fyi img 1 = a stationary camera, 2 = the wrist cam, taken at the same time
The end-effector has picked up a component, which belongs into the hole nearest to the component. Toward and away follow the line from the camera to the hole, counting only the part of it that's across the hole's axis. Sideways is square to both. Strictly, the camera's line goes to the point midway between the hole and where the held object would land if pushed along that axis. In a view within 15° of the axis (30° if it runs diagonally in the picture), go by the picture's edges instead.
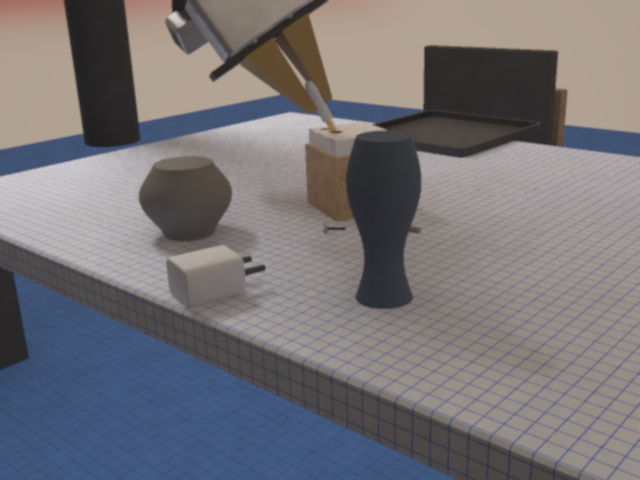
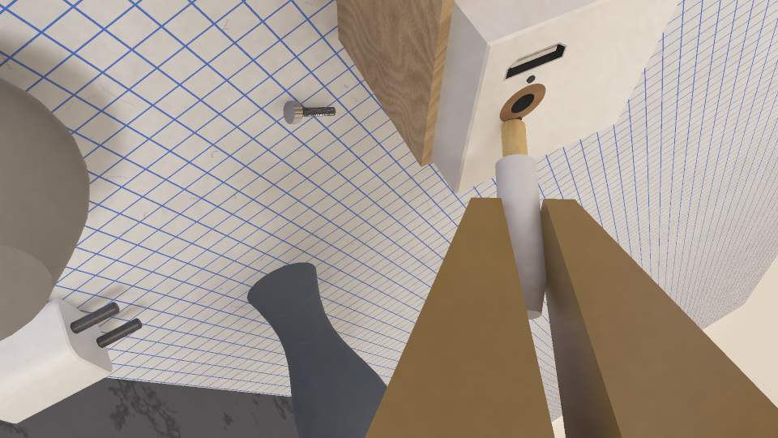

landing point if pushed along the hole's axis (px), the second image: [508, 117]
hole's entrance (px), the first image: [335, 131]
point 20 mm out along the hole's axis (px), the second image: [574, 170]
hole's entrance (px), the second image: [522, 103]
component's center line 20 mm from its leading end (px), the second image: [518, 201]
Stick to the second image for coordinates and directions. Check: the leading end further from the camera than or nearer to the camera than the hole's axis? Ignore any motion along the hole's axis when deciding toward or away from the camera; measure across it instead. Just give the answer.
further
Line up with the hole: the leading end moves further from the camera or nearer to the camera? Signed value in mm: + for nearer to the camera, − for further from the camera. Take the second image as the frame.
1.0
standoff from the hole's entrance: 2.0 mm
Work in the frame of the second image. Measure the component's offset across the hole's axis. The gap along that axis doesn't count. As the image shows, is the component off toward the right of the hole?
No
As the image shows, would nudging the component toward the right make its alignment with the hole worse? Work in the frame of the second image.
No
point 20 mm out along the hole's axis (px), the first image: [335, 106]
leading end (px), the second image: [512, 123]
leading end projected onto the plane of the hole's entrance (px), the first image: [333, 132]
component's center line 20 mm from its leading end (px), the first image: [322, 109]
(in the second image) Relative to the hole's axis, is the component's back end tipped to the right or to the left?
left
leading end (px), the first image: [333, 130]
